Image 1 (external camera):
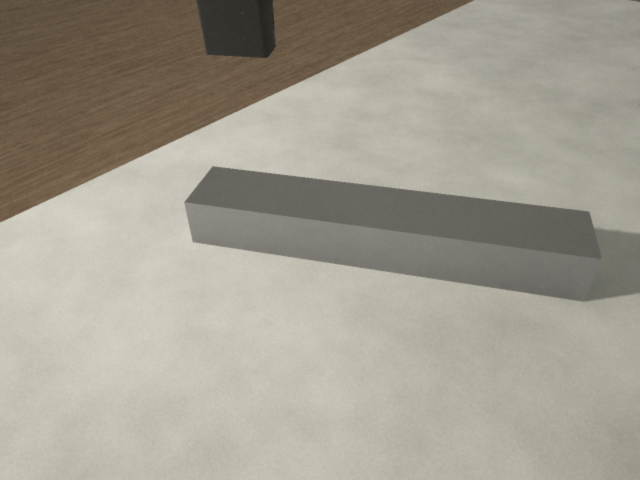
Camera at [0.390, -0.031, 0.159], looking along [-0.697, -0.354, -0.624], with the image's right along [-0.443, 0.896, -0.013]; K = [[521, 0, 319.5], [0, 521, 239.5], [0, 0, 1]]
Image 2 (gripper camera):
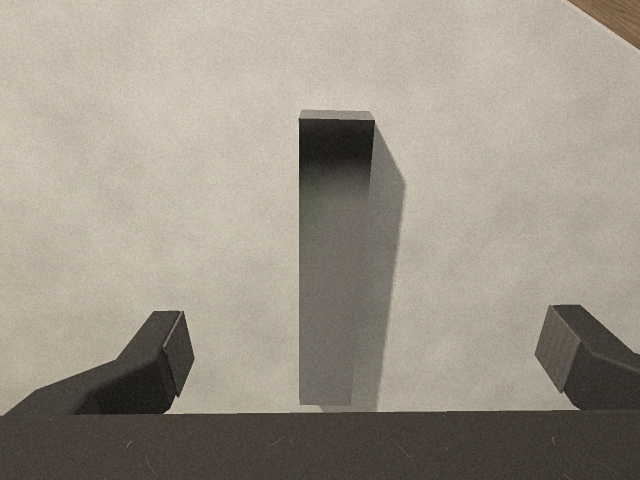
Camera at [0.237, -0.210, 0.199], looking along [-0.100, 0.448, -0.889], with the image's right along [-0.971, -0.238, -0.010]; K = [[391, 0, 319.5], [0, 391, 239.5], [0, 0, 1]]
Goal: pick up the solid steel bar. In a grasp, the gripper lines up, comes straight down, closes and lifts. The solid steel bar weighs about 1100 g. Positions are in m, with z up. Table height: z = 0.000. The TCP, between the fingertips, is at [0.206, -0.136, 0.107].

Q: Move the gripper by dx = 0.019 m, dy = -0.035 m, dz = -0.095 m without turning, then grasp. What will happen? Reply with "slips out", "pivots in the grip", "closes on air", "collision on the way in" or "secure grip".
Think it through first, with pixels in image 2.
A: Open fingertips: [216, 136] and [439, 131]
Their height above the table: 0.013 m
Way in: clear.
The fingers overlap it by 0.011 m from their tips.
Width at the pads: 0.033 m
Once gripped, the pads press on it head-on.
Weight: about 1100 g
Center of mass: [329, 278], 0.083 m horizontally from the middle of where it's gripped
That's more twist than the pads can resist.
Answer: pivots in the grip
